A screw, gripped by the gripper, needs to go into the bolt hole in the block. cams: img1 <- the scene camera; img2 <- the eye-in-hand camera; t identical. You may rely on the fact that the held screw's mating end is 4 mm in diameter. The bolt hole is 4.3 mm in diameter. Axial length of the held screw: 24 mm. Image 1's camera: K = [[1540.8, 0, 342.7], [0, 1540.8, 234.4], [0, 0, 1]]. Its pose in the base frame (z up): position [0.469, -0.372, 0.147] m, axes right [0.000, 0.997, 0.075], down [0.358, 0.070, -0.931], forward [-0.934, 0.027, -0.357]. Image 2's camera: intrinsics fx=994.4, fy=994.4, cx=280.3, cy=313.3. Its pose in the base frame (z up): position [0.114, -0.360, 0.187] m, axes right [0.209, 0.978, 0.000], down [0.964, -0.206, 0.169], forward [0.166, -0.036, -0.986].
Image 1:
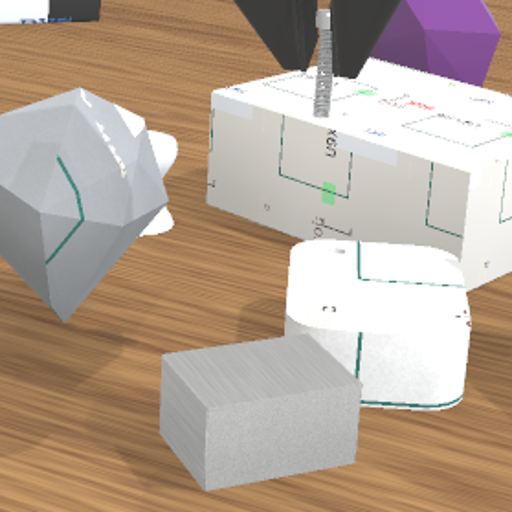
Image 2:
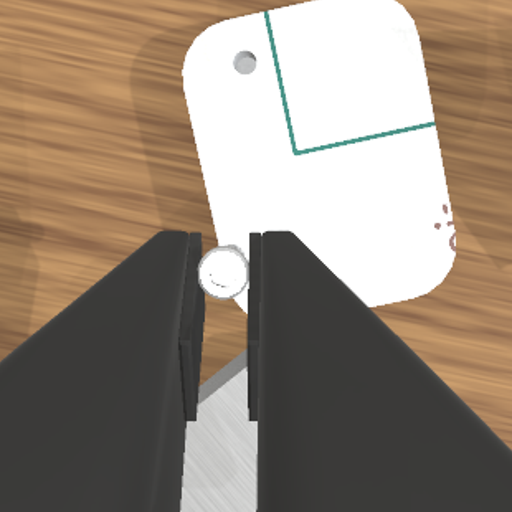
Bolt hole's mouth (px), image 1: (337, 251)
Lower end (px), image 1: (320, 116)
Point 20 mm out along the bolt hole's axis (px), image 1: (342, 178)
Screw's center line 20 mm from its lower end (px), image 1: (328, 30)
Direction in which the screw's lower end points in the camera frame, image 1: [-0.09, 0.94, 0.33]
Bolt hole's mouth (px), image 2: (244, 62)
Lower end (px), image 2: (231, 257)
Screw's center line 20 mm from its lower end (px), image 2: (224, 270)
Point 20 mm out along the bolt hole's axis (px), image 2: (240, 52)
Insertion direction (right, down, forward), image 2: [0.00, -0.17, 0.99]
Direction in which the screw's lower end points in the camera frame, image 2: [-0.01, -0.14, 0.99]
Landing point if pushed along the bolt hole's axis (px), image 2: (243, 230)
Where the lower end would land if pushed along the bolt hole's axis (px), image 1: (307, 294)

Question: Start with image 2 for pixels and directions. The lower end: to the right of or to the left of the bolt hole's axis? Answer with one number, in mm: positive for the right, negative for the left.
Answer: -0.5

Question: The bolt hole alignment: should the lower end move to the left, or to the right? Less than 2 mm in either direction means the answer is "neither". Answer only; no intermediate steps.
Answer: neither

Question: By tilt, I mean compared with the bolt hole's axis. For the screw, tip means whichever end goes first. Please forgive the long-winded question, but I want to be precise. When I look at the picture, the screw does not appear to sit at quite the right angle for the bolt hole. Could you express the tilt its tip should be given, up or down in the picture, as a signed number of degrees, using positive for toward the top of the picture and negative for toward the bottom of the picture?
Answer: +2°

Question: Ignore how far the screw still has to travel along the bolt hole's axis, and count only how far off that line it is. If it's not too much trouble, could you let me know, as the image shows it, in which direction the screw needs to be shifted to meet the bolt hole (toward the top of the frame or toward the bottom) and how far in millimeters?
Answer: Toward the top of the frame, 30.5 mm

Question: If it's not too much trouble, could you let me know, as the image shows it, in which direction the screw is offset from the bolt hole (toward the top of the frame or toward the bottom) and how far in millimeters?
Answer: Toward the bottom of the frame, 30.5 mm

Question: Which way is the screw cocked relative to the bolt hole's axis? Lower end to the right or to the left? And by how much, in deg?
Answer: Left, 1 deg
